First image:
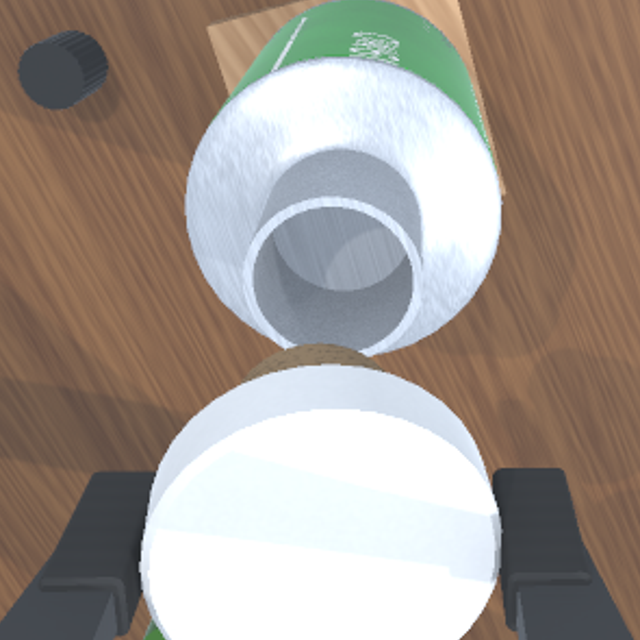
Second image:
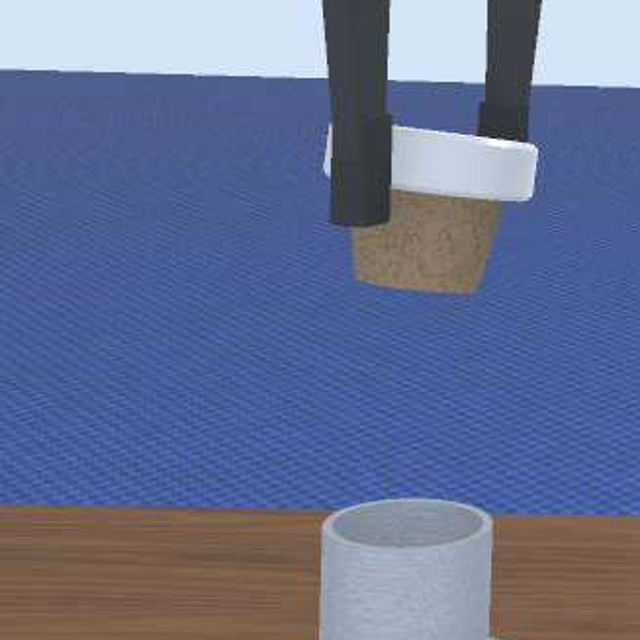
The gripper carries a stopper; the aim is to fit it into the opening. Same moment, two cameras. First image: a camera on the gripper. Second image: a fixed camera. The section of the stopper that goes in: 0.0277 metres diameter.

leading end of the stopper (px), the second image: (415, 284)
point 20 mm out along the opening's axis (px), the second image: (411, 420)
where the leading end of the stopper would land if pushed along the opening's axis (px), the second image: (408, 522)
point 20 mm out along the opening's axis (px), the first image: (325, 333)
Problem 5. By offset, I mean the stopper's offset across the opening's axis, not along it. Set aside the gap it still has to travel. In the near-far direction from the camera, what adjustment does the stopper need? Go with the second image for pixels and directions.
Move it nearer the camera.
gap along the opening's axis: 46.2 mm
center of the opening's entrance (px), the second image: (408, 523)
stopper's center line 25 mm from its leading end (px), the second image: (433, 153)
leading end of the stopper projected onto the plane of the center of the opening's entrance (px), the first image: (337, 279)
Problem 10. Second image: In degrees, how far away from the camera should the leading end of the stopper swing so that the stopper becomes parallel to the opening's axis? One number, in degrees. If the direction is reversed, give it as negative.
4
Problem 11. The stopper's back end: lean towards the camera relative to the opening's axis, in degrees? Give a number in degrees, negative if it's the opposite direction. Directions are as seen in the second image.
-4
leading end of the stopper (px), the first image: (316, 418)
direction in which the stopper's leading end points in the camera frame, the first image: [-0.14, -0.38, 0.91]
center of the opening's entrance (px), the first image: (333, 282)
